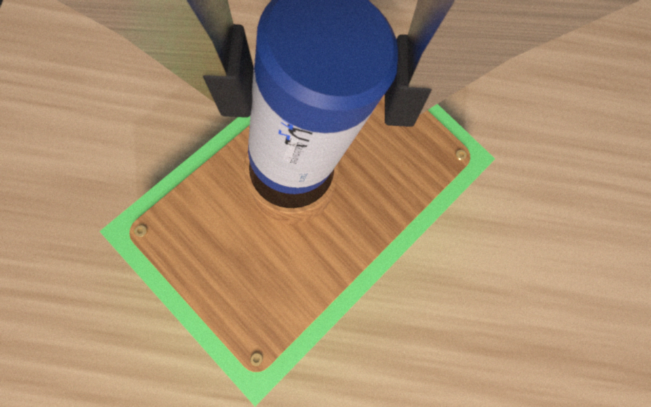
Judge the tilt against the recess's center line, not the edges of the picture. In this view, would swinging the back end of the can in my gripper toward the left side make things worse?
No
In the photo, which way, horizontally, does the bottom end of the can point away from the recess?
Left
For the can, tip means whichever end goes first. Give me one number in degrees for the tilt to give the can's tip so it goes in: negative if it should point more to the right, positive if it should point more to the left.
-8°
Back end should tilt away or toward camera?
toward
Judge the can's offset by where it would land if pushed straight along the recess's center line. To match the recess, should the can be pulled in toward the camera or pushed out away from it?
Pulled in
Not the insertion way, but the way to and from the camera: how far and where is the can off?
0.9 mm too far from the camera
